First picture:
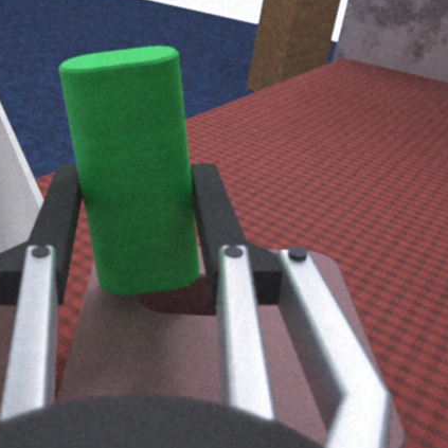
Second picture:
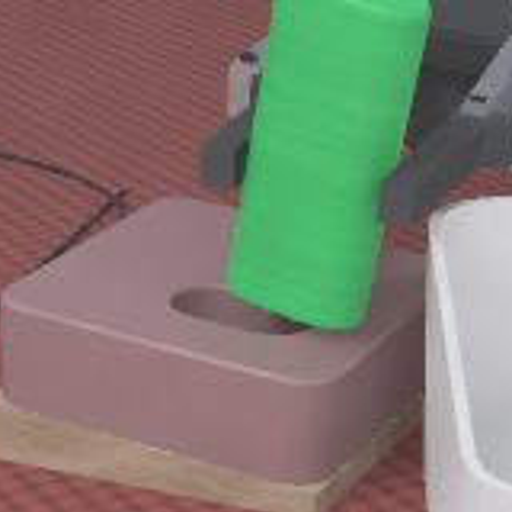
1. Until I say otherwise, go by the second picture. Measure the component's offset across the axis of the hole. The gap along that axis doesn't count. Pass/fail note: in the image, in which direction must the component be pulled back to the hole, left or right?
Left

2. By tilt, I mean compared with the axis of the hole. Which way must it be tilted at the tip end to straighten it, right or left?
right

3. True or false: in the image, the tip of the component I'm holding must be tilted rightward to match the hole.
True

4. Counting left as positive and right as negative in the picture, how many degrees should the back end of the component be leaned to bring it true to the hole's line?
6°

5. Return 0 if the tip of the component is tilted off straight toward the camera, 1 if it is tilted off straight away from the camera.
1

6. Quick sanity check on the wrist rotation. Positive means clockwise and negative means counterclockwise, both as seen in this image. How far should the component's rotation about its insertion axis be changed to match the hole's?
5°

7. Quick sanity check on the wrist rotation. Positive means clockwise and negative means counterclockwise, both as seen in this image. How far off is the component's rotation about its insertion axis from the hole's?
-5°

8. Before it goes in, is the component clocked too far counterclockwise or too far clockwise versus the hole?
counterclockwise

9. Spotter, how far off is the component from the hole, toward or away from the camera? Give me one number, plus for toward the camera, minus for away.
+6.5 mm
